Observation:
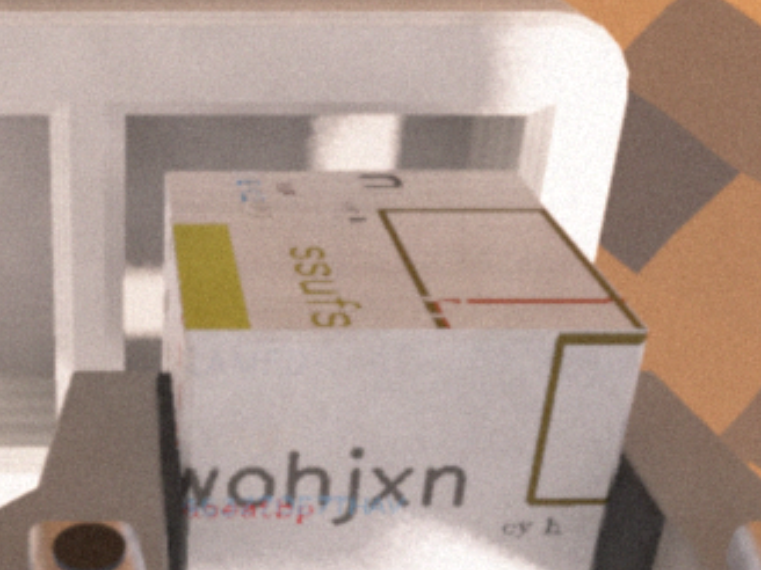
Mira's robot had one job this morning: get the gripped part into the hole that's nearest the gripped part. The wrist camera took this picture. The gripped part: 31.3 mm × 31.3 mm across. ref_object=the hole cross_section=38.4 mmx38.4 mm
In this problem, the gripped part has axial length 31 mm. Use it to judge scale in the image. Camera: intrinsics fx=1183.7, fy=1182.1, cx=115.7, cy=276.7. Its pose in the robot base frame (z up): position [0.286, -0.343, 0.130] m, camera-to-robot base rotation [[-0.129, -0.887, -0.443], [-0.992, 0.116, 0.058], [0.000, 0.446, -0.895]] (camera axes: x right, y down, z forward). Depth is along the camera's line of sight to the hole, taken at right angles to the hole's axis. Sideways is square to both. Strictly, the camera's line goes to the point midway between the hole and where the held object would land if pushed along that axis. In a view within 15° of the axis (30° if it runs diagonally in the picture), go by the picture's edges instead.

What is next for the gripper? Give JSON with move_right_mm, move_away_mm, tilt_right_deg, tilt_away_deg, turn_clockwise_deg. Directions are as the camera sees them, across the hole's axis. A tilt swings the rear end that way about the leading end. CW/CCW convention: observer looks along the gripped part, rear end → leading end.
{"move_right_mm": -0.5, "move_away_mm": 1.3, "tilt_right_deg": 0, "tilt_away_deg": 0, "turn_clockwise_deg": 0}
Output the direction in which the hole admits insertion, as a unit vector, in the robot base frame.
[0.00, 0.00, -1.00]
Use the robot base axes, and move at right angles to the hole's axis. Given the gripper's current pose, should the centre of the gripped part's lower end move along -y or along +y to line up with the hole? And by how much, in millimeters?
+y, 0.2 mm
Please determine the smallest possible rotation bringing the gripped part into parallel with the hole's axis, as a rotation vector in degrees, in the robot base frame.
[0, 0, 0]
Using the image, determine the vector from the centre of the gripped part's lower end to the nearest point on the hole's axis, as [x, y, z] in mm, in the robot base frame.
[-1.4, 0.2, 0.0]
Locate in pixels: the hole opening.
(314, 302)
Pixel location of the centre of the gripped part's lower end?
(325, 320)
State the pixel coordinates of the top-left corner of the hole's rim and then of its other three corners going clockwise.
(125, 121), (533, 121), (477, 458), (124, 458)
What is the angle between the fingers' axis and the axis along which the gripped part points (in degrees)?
0°
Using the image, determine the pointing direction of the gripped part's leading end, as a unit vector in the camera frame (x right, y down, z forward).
[-0.01, -0.45, 0.89]
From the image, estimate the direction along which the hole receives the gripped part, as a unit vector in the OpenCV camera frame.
[0.00, -0.45, 0.89]
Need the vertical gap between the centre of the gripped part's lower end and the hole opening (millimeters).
6.5 mm
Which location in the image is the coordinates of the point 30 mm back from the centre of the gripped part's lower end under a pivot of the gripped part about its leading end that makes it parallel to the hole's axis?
(390, 516)
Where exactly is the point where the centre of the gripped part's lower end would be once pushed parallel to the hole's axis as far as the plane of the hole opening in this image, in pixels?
(315, 289)
